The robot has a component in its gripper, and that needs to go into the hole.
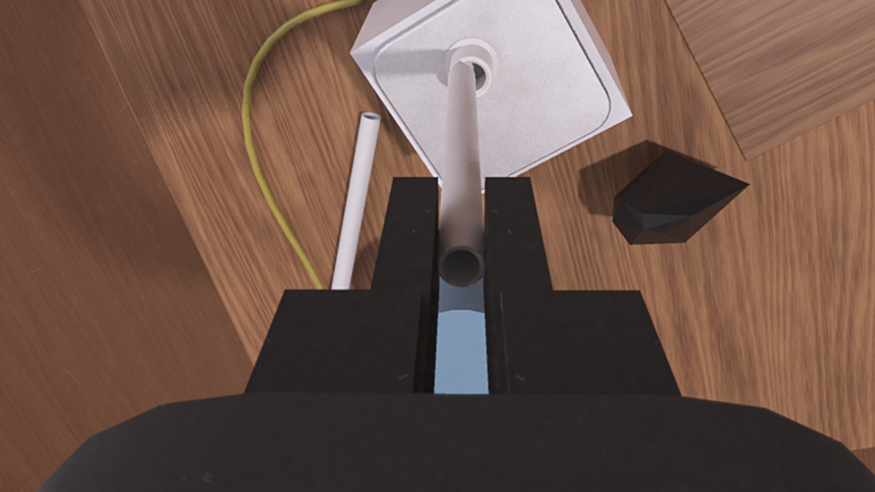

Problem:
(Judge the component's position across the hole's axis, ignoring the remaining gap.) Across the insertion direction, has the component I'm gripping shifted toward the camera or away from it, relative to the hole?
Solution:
It has shifted toward the camera.

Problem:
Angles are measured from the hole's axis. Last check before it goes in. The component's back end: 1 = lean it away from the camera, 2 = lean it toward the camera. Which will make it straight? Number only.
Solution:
1

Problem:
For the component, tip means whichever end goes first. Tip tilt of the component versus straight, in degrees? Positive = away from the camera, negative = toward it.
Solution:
+5°

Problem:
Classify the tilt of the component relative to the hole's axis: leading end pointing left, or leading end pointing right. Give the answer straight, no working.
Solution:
Left

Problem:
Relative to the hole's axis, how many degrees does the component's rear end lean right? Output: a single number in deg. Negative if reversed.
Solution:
2
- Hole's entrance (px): [470, 78]
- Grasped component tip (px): [461, 76]
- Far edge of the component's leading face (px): [460, 90]
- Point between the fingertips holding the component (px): [461, 232]
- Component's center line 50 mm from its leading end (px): [461, 124]
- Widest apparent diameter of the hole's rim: 30 px
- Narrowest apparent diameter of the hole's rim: 29 px
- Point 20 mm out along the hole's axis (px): [469, 100]
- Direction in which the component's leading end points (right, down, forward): [0.02, -0.43, 0.90]
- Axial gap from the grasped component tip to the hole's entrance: 8.3 mm
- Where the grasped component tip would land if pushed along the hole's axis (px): [462, 68]
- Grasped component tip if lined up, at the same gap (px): [470, 87]
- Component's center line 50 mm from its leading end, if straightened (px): [455, 139]
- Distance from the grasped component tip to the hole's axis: 4.3 mm
